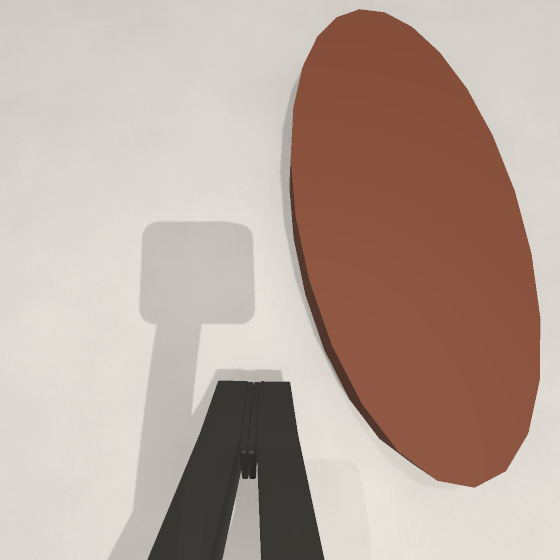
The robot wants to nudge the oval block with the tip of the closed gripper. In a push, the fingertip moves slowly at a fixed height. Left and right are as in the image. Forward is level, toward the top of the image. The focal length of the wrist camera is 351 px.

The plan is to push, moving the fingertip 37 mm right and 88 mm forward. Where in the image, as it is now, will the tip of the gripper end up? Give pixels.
(352, 162)

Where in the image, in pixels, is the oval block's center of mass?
(397, 216)

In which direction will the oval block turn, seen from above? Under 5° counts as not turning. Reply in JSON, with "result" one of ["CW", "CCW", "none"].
{"result": "CW"}

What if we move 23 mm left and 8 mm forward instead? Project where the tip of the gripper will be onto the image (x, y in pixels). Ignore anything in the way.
(189, 370)

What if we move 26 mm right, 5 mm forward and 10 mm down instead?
(328, 377)
